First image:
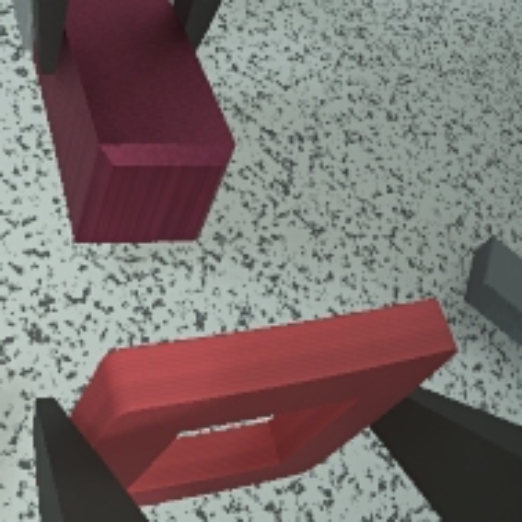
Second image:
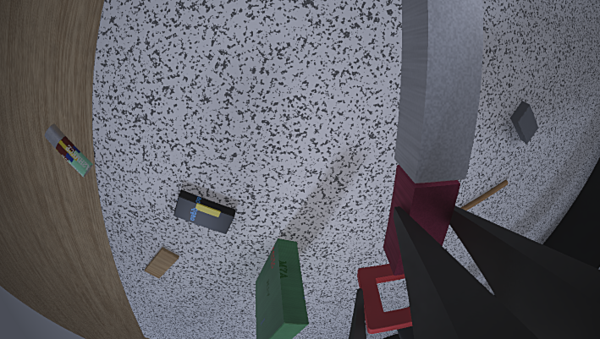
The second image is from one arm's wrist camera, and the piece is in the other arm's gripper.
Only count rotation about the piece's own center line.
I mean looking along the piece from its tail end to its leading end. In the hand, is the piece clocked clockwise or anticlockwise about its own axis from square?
Anticlockwise
